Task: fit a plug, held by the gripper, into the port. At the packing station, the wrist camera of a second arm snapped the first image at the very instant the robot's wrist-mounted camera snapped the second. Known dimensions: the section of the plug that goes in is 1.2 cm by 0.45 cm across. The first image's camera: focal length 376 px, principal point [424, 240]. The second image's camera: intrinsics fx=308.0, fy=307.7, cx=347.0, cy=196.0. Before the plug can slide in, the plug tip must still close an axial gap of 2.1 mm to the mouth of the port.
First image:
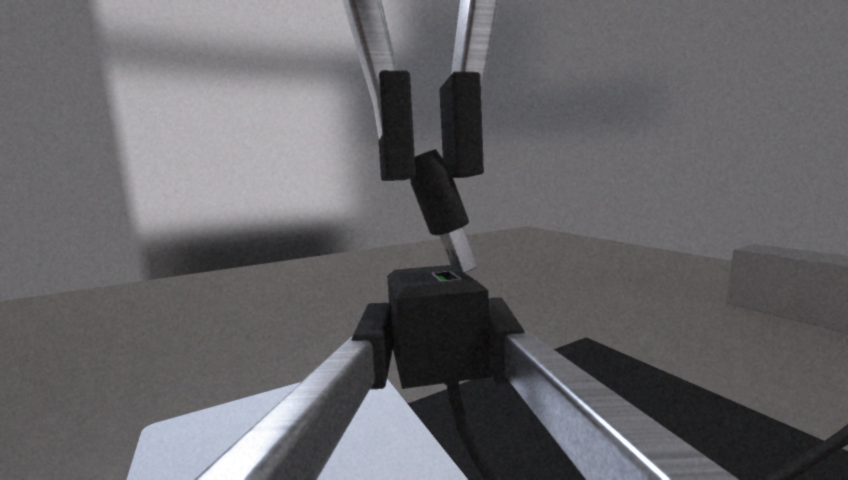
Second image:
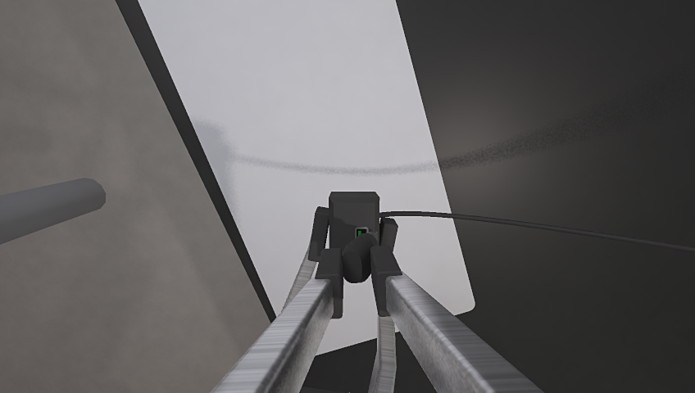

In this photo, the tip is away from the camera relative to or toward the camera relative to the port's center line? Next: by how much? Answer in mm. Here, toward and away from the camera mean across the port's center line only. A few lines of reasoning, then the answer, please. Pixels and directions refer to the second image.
The second image: tip at [373, 244], port at [361, 241]
The first image: tip at [464, 267], port at [445, 276]
Let g be the gap along the axis, d the offset away from the second image's camera, and s the offset to the right in the second image
s ≈ 5.1 mm
In the second image it looks 2.2 mm out along the axis: 0.28 g + 0.96 d - 0.06 s = 2.2
In the first image it looks 2.1 mm out along the axis: 0.98 g - 0.17 d + 0.08 s = 2.1
Solving: g = 2.1 mm, d = 2.0 mm
So: away, 2.0 mm
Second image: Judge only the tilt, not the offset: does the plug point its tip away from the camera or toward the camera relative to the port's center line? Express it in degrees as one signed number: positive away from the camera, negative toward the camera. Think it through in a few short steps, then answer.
Tip at [373, 244]
30 mm back along its center line: [354, 264]
If it were straight, that would be at [380, 267]
The difference has a component of 6.9 px toward the camera
At about 2.57 px/mm, that's 6.9 / 2.57 = 2.7 mm
Its back end leans asin(2.7 / 30) = 5° that way, so its tip points away from the camera
So: 5
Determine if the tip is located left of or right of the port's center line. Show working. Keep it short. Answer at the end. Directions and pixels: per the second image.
Tip at [373, 244], port at [361, 241]
Gap along the axis ≈ 2.1 mm
Pushed straight in, it lands at [373, 243]
Its miss has a component of 10.6 px right
Scale that way ≈ 2.1 px/mm
Offset = 10.6 / 2.1 = 5.0 mm
So: right
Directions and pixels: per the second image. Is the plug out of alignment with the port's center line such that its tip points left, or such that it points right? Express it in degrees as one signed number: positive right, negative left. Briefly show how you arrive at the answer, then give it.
Tip at [373, 244]
30 mm back along its center line: [354, 264]
If it were straight, that would be at [380, 267]
The difference has a component of 23.9 px left
At about 2.67 px/mm, that's 23.9 / 2.67 = 9.0 mm
Its back end leans asin(9.0 / 30) = 17° that way, so its tip points right
So: 17
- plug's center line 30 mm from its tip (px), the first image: [426, 169]
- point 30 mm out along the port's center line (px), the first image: [440, 170]
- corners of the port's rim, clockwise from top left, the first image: [433, 273], [449, 271], [459, 279], [442, 280]
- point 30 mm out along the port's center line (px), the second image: [365, 263]
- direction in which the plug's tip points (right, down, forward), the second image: [0.31, -0.10, 0.94]
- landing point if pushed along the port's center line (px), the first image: [464, 274]
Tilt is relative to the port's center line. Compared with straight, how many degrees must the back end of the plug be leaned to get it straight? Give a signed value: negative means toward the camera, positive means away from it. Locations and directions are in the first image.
+3°
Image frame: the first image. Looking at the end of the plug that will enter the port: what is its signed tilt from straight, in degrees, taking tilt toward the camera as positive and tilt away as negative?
-3°
